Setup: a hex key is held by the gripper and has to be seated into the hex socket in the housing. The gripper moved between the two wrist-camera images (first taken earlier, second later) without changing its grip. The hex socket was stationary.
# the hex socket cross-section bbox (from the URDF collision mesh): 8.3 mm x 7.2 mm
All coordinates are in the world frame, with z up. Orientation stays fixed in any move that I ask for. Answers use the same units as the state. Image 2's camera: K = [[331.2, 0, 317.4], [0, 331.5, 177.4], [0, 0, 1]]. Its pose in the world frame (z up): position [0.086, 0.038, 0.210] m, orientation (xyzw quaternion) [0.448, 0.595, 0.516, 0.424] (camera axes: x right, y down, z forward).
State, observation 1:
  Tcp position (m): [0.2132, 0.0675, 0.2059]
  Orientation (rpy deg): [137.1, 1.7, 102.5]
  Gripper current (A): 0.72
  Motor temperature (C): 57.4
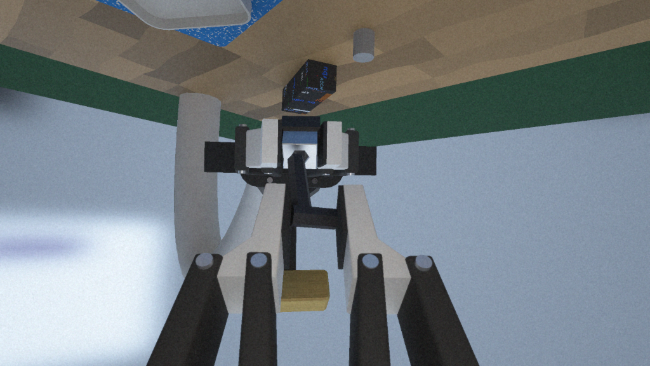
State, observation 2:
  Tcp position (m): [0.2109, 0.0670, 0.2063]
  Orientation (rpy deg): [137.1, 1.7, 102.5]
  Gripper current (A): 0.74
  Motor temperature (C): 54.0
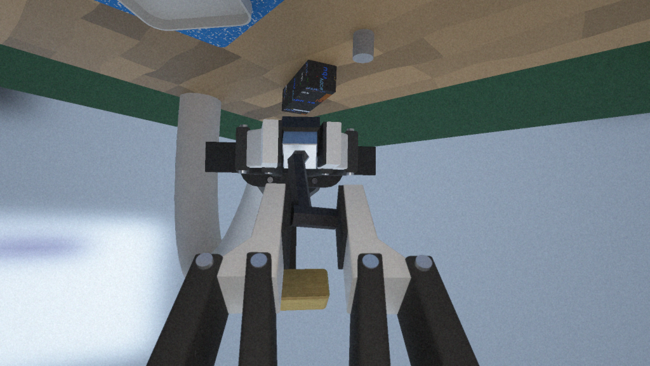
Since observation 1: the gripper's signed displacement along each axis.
[-0.0023, -0.0005, 0.0004]

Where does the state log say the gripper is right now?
[0.2109, 0.0670, 0.2063]

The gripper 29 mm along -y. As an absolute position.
[0.2109, 0.0380, 0.2063]

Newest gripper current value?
0.74 A

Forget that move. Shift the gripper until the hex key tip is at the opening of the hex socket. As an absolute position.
[0.2188, 0.0702, 0.2036]
